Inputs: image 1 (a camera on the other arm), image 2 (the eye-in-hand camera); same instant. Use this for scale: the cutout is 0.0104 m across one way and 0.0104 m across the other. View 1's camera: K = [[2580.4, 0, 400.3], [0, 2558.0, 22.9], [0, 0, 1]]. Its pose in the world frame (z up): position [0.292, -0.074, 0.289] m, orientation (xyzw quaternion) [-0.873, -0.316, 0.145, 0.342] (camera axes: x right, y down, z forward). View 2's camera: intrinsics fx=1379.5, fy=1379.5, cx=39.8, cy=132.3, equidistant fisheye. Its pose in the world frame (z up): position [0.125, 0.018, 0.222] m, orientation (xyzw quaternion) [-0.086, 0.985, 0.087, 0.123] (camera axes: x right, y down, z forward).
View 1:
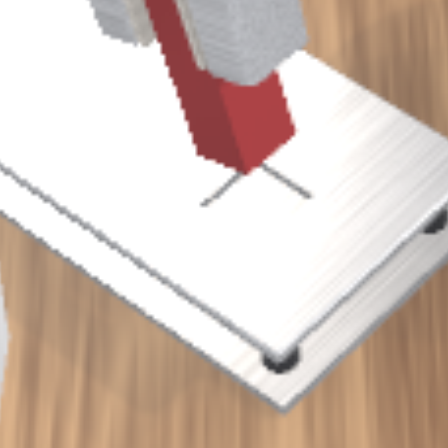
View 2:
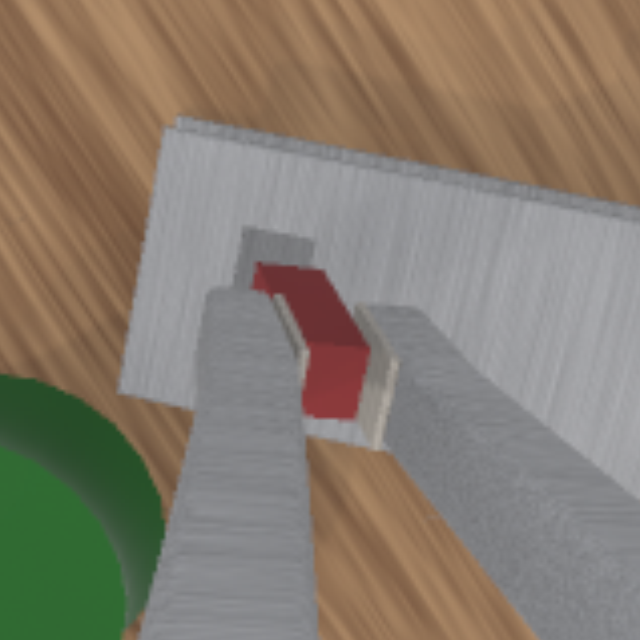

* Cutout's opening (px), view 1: x=256, y=199
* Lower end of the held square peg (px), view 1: x=246, y=144
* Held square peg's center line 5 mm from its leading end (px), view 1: x=236, y=114
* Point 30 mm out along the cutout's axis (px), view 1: x=237, y=40
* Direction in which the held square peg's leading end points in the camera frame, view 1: [0.22, 0.80, 0.56]
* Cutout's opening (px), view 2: x=273, y=268
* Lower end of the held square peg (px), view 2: x=284, y=298
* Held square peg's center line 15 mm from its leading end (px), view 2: x=304, y=338
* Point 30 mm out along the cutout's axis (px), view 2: x=249, y=330
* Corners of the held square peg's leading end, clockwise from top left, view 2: x=256, y=262, x=323, y=269, x=311, y=333, x=245, y=326
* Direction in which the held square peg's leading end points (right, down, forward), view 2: [0.00, -0.23, 0.97]
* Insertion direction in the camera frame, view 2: [0.26, -0.15, 0.95]
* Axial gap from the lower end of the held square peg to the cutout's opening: 7 mm
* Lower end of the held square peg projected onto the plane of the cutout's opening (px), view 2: x=288, y=284
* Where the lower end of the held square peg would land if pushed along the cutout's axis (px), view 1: x=251, y=181
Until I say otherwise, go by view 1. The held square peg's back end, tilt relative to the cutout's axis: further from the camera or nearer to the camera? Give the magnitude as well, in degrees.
13° further
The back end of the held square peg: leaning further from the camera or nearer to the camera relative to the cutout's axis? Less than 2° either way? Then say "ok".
Further
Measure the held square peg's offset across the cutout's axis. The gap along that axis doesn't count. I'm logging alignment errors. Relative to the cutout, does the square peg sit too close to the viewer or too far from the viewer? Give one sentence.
It sits too far from the viewer.
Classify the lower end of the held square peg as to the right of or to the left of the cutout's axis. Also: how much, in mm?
0 mm
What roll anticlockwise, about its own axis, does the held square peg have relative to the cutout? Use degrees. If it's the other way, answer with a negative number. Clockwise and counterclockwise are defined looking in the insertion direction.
1
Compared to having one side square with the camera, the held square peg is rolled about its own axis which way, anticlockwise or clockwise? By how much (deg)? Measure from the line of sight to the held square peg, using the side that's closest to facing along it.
36° anticlockwise
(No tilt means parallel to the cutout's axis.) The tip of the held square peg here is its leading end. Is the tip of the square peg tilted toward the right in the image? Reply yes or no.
yes
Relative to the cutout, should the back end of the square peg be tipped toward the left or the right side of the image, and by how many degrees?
Toward the right side, 9 degrees
